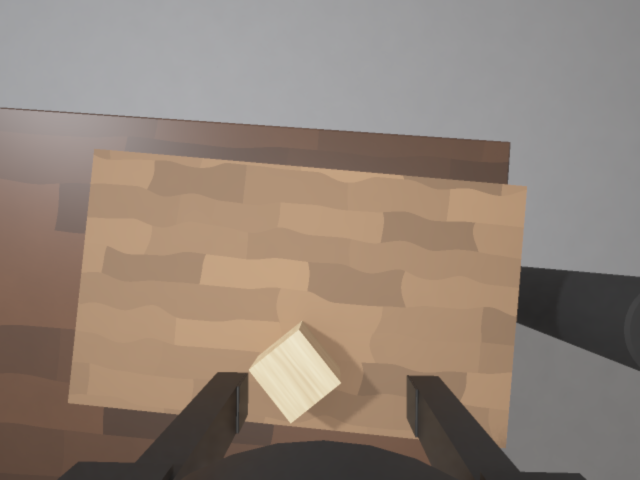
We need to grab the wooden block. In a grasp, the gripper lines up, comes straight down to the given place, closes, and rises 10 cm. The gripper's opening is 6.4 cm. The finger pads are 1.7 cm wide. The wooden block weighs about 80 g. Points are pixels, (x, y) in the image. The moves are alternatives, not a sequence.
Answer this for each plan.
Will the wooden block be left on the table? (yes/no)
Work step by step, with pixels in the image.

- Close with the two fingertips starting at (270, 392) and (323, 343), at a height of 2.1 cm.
Way in: clear.
The fingers overlap it by 2.3 cm from their tips.
Width at the pads: 5.4 cm
Once gripped, the pads press on it head-on.
Weight: about 80 g
Center of mass: (296, 368), 0.0 cm horizontally from the middle of where it's gripped
The pads can hold that.
Answer: no

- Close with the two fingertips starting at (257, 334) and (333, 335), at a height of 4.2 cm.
Way in: clear.
The fingers overlap it by 0.2 cm from their tips.
They meet a corner or a slope.
That's too steep for friction to hold.
Answer: yes

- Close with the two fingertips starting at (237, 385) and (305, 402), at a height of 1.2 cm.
Way in: a finger hits the wooden block at (305, 408).
Answer: yes

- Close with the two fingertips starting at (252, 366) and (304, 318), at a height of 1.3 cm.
Way in: clear.
The fingers overlap it by 3.1 cm from their tips.
Width at the pads: 5.3 cm
Once gripped, the pads press on it head-on.
Weight: about 80 g
Center of mass: (296, 368), 2.6 cm horizontally from the middle of where it's gripped
The pads can hold that.
Answer: no

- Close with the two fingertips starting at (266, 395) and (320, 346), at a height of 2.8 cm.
Way in: clear.
The fingers overlap it by 1.6 cm from their tips.
Width at the pads: 5.4 cm
Once gripped, the pads press on it head-on.
Weight: about 80 g
Center of mass: (296, 368), 0.2 cm horizontally from the middle of where it's gripped
The pads can hold that.
Answer: no
